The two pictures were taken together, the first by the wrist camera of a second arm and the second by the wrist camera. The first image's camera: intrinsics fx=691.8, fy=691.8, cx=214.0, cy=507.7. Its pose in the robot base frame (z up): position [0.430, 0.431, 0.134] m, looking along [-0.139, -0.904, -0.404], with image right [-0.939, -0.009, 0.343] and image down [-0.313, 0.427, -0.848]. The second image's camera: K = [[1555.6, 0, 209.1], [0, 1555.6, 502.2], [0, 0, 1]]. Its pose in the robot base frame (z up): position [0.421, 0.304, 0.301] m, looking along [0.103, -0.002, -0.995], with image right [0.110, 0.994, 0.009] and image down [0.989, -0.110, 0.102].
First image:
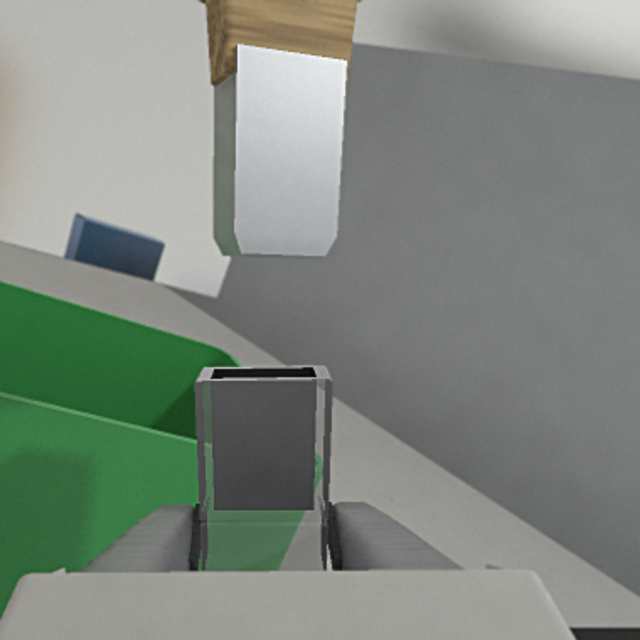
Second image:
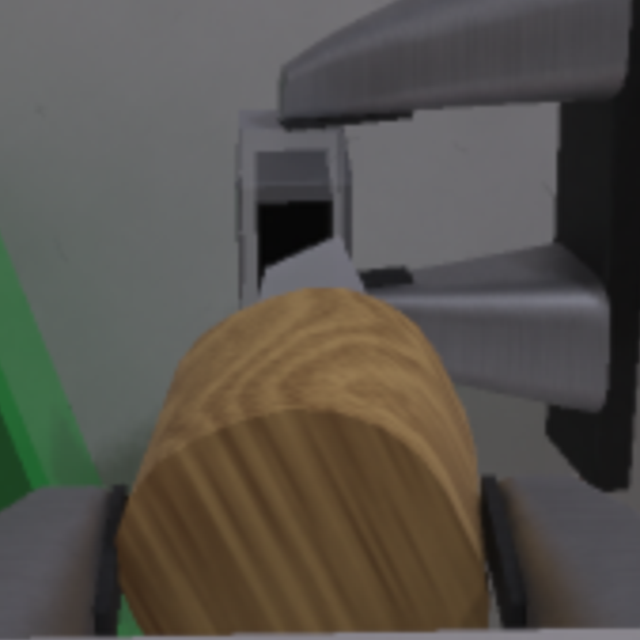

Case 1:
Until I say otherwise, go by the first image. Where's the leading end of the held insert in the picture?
[273, 256]
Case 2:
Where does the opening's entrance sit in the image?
[263, 372]
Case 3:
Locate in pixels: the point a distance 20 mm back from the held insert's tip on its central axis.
[278, 109]
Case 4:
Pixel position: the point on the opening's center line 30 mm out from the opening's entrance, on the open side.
[262, 174]
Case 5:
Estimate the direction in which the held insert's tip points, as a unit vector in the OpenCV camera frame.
[-0.01, 0.96, 0.28]
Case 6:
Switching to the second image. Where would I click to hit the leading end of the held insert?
[335, 310]
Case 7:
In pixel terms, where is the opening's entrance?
[295, 269]
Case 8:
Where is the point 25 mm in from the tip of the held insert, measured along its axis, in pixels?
[325, 395]
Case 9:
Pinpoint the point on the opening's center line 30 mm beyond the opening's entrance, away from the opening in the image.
[301, 365]
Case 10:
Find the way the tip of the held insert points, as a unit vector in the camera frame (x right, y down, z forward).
[0.11, -0.44, 0.89]
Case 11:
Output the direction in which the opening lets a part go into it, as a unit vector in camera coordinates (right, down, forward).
[0.03, -0.47, 0.88]
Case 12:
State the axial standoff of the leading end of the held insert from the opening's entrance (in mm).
18.4
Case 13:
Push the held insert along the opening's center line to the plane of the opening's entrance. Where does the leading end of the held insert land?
[329, 256]
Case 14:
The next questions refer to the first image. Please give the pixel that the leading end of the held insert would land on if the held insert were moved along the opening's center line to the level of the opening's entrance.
[273, 377]
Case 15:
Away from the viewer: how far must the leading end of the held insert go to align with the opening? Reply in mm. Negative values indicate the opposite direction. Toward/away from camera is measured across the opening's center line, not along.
+4.1
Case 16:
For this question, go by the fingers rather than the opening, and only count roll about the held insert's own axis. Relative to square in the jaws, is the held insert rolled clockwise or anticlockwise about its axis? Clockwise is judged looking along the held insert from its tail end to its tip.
Anticlockwise
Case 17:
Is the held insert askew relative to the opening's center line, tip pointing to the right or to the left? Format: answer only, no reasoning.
Left
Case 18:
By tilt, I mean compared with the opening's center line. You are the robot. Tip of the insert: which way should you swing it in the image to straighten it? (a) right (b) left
a
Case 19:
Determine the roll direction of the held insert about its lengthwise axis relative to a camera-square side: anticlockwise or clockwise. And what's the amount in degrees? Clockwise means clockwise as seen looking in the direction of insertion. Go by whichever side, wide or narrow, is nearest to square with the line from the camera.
25° anticlockwise
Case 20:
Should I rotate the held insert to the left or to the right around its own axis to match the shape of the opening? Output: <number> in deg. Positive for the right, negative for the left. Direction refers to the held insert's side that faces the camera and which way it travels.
-25
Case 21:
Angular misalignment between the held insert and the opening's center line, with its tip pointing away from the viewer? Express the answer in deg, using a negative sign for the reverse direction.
-5
